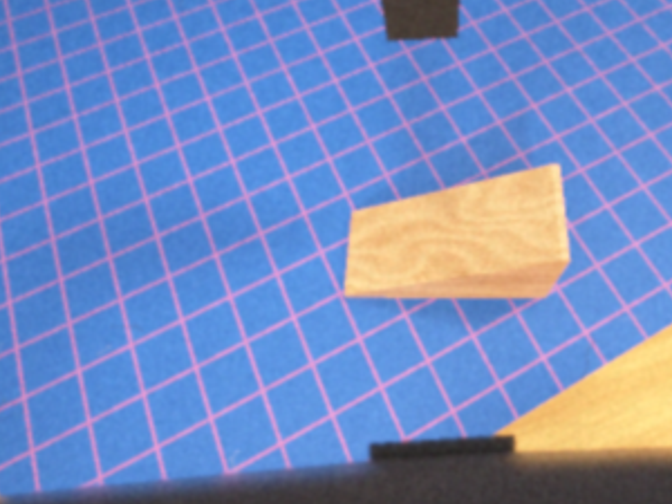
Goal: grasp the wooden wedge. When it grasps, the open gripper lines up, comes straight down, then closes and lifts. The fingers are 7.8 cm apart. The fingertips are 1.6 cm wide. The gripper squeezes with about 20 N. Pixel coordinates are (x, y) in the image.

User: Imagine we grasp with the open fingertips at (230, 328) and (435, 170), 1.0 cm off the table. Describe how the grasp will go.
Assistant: A finger catches its edge, and pushes it aside.
